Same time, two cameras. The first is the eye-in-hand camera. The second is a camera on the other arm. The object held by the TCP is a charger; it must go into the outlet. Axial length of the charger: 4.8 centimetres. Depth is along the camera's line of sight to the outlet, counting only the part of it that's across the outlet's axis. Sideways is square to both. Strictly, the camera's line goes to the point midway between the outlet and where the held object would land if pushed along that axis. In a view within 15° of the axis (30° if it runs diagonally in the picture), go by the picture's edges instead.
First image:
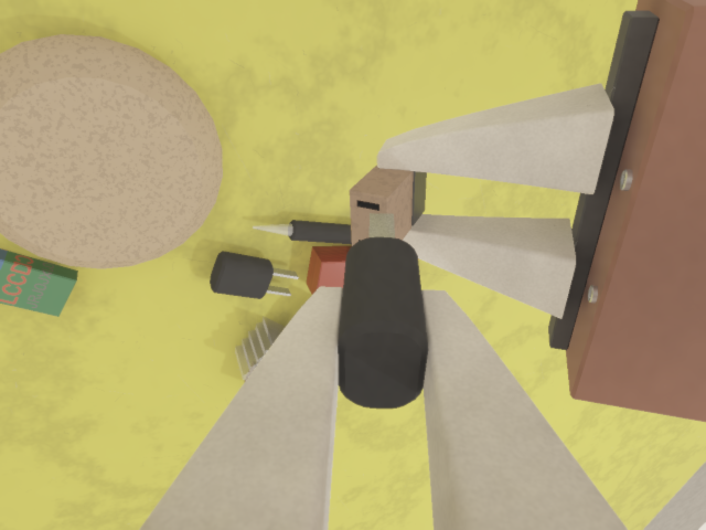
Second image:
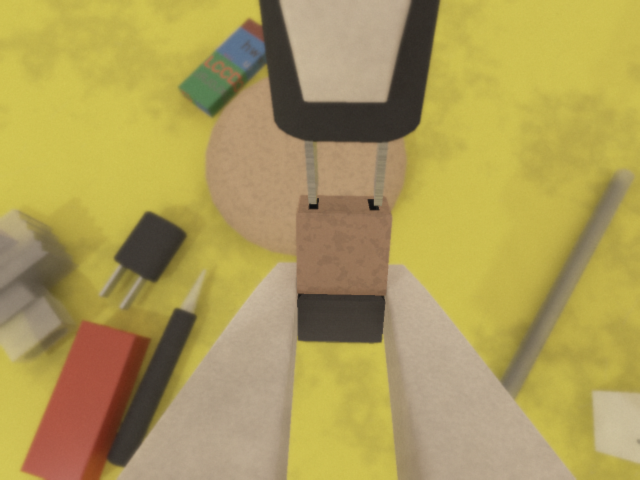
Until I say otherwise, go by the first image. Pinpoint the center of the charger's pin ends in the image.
[380, 235]
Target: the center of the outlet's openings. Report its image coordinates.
[368, 225]
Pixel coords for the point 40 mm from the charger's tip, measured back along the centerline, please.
[381, 341]
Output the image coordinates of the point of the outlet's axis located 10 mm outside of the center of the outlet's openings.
[352, 243]
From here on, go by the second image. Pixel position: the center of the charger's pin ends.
[345, 194]
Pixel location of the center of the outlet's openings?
[343, 204]
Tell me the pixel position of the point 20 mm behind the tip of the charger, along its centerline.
[347, 106]
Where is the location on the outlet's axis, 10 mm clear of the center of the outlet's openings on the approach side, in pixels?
[345, 158]
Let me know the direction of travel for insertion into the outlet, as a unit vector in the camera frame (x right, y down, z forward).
[-0.01, 0.90, 0.43]
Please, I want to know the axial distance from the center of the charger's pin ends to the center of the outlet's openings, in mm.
4.0 mm
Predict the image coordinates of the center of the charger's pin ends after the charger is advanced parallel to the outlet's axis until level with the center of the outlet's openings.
[344, 213]
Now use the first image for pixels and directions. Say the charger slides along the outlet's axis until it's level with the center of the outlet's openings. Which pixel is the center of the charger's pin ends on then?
[386, 228]
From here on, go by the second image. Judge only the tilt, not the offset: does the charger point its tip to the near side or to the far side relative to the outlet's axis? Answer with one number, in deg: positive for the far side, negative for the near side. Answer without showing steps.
23.9
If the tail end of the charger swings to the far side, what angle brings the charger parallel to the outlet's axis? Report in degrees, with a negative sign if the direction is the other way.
23.9
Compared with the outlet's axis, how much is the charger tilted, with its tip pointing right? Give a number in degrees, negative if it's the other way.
0.8
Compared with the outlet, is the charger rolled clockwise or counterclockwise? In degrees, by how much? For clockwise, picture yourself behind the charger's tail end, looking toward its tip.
Clockwise, 3.0°
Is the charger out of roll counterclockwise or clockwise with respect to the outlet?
Clockwise
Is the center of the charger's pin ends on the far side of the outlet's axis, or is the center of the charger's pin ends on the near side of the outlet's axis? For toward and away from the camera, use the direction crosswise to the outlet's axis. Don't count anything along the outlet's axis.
Near side
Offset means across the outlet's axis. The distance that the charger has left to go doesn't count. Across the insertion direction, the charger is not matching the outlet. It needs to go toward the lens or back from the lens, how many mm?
Back from the lens, 5.4 mm.
